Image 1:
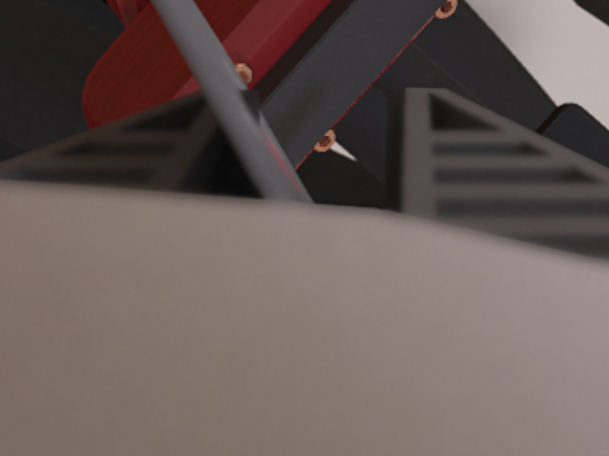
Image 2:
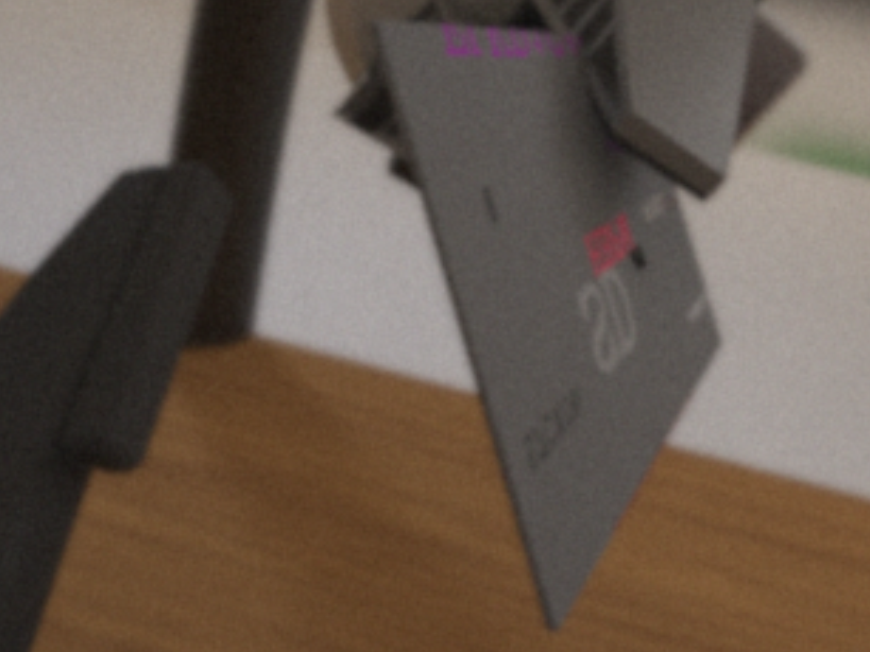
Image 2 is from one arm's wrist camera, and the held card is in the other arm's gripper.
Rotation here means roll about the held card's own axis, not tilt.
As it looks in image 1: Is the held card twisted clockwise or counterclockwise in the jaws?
Counterclockwise
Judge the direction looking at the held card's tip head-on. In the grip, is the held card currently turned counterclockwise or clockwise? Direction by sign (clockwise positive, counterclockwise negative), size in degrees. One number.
30
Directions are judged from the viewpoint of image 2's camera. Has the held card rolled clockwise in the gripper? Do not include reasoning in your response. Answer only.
Yes
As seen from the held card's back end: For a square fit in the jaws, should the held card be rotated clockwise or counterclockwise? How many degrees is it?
30° clockwise
